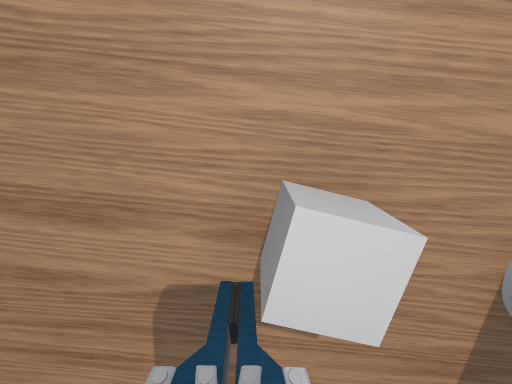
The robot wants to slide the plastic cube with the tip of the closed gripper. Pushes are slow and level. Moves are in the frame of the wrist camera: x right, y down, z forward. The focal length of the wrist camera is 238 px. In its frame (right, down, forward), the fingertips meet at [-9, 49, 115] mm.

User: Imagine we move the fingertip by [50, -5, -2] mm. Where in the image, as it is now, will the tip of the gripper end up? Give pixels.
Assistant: [341, 283]

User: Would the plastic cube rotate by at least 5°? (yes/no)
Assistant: yes

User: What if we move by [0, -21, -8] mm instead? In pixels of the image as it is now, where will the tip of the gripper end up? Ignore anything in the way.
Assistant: [236, 255]

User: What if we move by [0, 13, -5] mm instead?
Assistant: [236, 326]
